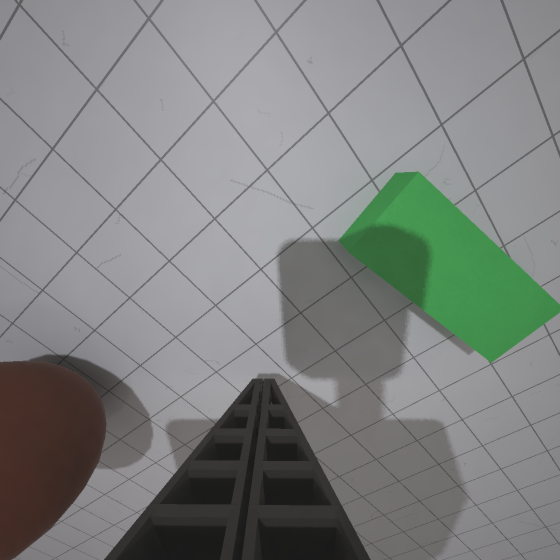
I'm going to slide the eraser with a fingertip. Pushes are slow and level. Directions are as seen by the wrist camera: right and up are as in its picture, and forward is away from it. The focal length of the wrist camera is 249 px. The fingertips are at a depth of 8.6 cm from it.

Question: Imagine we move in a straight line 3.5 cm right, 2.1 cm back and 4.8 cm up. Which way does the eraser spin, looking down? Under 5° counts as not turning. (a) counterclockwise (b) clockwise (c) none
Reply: b

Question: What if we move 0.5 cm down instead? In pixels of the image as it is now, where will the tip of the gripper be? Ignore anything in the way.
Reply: (264, 403)
